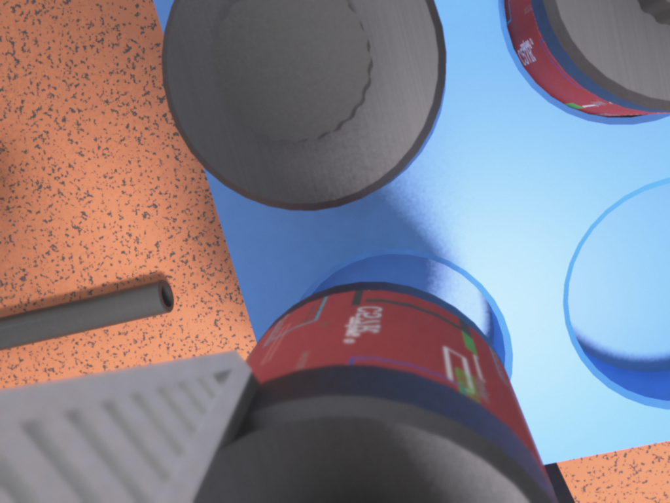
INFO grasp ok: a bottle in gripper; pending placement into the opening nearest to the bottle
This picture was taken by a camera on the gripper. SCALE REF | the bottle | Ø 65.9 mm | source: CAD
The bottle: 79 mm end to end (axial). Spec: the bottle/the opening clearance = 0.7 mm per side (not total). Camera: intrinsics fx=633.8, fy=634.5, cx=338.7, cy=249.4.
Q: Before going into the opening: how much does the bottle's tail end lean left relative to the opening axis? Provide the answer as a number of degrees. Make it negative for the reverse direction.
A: 1
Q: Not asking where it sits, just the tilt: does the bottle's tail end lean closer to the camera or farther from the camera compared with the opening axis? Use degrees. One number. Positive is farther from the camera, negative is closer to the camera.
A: 1
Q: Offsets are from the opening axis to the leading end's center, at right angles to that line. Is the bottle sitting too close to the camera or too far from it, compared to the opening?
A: Too close
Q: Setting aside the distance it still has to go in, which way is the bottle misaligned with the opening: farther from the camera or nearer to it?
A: Nearer
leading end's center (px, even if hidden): x=374, y=410
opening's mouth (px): x=396, y=361
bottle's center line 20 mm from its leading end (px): x=369, y=451
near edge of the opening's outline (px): x=401, y=255
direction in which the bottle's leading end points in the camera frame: [0.10, -0.20, 0.97]
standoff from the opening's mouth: 43.3 mm
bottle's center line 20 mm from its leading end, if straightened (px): x=371, y=450
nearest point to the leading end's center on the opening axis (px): x=395, y=424
